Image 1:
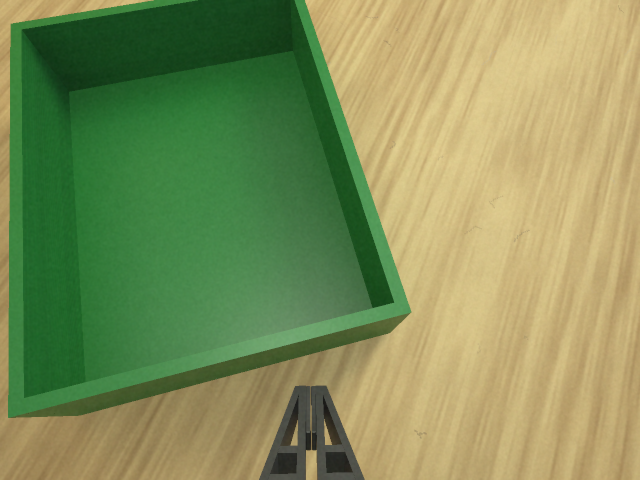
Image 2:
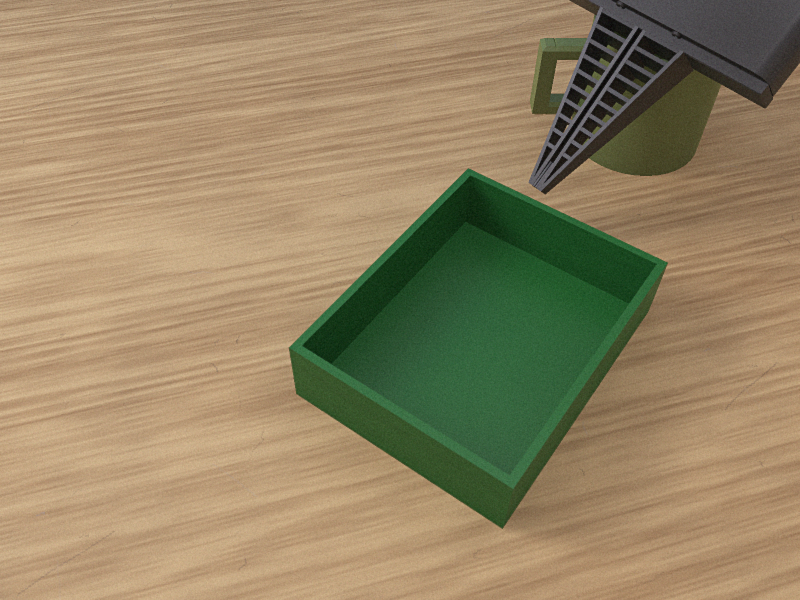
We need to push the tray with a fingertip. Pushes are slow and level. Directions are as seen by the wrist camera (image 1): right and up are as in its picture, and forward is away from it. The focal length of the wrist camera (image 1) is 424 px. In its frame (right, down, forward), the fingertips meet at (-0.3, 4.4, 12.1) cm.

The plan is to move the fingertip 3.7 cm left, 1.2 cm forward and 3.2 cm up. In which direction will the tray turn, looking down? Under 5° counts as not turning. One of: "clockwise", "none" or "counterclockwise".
clockwise

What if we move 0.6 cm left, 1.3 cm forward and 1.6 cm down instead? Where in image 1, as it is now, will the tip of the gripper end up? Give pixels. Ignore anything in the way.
(291, 431)

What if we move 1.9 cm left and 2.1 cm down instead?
(245, 466)

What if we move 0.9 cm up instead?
(310, 363)
